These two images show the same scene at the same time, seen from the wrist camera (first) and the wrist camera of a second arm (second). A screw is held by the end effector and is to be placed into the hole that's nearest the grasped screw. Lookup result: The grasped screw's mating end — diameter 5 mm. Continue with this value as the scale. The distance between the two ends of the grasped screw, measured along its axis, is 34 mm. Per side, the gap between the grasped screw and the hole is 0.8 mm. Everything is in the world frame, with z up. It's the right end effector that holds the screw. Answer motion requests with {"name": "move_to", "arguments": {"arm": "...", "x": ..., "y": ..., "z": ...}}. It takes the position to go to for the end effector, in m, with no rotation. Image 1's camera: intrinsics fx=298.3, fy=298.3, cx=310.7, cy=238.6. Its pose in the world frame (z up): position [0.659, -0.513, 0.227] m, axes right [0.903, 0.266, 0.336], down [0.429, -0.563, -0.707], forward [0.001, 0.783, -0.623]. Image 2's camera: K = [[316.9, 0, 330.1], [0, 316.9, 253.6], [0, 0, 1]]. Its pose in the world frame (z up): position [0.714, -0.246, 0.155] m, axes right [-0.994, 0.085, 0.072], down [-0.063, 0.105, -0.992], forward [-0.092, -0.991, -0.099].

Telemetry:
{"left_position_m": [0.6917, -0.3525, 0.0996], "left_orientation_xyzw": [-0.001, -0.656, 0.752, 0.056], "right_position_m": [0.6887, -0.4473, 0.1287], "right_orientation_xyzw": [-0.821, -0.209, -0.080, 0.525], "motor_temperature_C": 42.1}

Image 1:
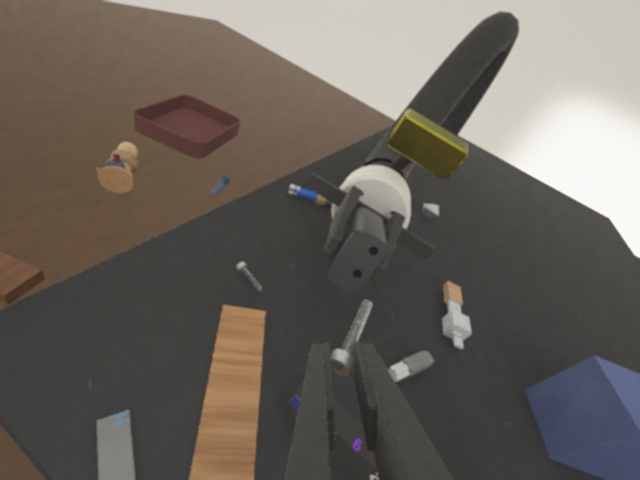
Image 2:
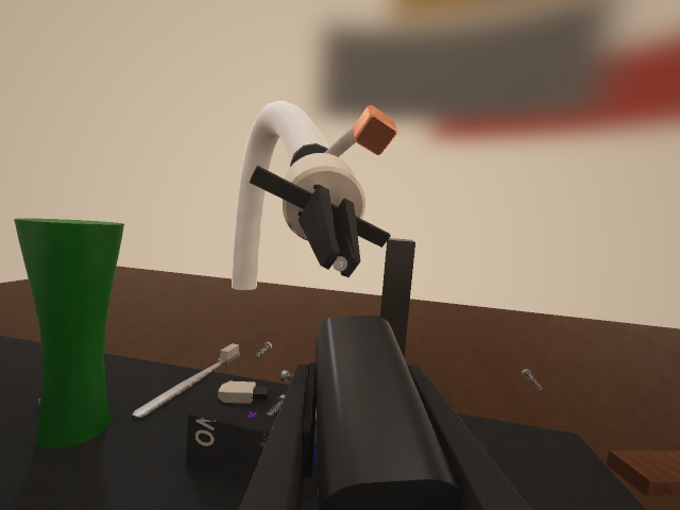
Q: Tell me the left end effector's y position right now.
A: -0.3525 m
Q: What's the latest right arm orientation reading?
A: [-0.821, -0.209, -0.080, 0.525]
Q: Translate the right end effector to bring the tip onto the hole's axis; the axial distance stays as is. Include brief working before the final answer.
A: Now at [0.6887, -0.4473, 0.1287]
Move by [0.0045, 0.0000, 0.0001]
x: 0.6887 + 0.0045 = 0.6932
y: -0.4473 + 0.0000 = -0.4473
z: 0.1287 + 0.0001 = 0.1288
=> {"name": "move_to", "arguments": {"arm": "right", "x": 0.6932, "y": -0.4473, "z": 0.1288}}
